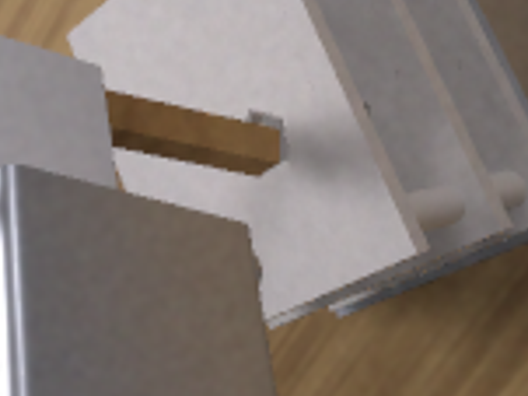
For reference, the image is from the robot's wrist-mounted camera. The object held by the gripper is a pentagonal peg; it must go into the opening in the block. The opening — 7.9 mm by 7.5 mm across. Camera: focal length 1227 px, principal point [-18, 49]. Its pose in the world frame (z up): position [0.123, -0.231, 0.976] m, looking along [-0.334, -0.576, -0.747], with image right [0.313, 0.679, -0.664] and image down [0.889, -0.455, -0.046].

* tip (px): [266, 149]
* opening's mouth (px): [264, 141]
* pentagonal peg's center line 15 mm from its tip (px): [165, 127]
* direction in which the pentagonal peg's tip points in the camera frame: [0.89, 0.21, 0.40]
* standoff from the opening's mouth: 3 mm
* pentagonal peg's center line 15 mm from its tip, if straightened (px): [179, 164]
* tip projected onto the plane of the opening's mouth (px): [281, 147]
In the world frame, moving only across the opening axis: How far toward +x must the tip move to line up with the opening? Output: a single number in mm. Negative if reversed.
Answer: -2
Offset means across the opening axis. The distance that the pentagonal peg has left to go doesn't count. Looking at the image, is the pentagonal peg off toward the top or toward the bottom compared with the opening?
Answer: It's off toward the bottom of the image.
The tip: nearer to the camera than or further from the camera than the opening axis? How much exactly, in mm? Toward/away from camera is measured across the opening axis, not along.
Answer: 3 mm nearer
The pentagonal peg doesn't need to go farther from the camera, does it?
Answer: Yes, it does.
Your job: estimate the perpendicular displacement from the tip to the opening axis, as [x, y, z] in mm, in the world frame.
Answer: [-1.7, -2.2, -0.6]
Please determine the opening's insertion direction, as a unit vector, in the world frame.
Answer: [0.00, 0.26, -0.97]
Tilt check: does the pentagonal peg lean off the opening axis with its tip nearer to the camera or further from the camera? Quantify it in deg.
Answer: 7.9° nearer
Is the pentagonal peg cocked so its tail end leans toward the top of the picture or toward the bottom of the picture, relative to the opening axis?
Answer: up
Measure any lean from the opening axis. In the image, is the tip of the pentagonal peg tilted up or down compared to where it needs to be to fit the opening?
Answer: down
